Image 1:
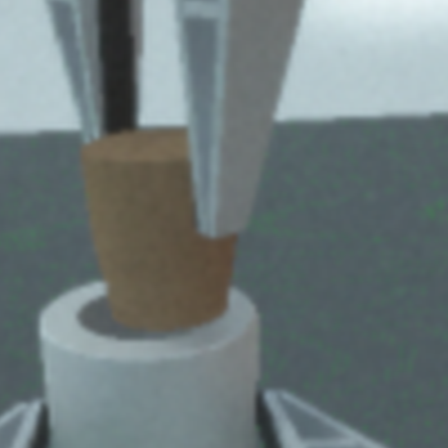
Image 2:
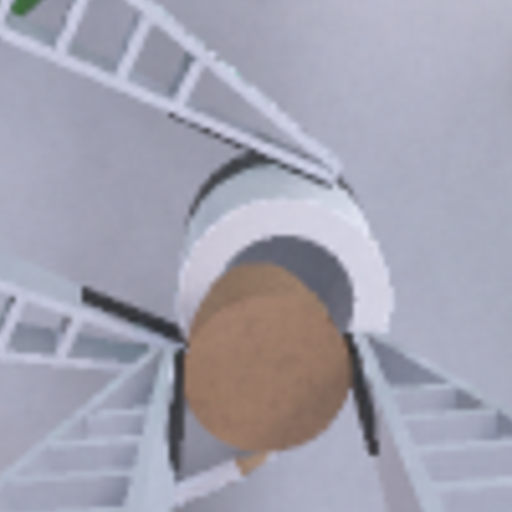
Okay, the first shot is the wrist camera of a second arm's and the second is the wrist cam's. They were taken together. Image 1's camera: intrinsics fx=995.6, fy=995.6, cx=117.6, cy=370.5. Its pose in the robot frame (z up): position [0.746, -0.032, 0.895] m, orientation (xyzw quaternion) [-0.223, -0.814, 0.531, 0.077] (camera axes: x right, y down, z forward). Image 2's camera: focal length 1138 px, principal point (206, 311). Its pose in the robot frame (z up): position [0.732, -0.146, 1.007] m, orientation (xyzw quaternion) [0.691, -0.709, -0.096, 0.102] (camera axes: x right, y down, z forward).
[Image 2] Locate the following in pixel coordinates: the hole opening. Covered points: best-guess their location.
(283, 303)
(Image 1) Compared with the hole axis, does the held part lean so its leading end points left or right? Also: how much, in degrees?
right, 1.2°
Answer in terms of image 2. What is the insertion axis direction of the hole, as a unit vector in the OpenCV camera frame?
[0.02, -0.32, 0.95]
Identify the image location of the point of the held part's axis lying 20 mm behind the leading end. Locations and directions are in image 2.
(264, 363)
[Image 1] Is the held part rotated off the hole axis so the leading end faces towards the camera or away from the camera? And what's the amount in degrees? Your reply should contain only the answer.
towards, 1.7°
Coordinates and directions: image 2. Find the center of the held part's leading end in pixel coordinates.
(256, 316)
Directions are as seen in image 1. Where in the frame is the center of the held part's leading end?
(169, 309)
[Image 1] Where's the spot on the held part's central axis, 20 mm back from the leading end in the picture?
(161, 176)
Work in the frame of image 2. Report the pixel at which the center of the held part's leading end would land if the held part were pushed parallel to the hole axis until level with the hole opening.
(256, 313)
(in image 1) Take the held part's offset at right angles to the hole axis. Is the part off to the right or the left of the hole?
It's off to the right.
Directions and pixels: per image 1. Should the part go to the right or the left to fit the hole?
It should go to the left.
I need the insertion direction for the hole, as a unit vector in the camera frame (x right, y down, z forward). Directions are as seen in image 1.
[0.06, 0.90, 0.43]
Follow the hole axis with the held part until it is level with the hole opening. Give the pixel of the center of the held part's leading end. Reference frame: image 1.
(170, 318)
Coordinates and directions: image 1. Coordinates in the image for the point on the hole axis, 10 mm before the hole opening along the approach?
(144, 249)
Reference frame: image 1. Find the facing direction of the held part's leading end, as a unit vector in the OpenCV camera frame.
[0.08, 0.91, 0.41]
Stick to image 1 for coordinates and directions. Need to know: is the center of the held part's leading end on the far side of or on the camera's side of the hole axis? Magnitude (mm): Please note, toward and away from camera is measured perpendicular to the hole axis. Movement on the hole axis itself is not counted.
camera's side, 3 mm
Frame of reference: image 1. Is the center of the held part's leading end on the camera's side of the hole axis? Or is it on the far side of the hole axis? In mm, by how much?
camera's side, 3 mm
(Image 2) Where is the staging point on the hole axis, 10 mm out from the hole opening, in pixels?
(287, 325)
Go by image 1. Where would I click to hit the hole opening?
(147, 312)
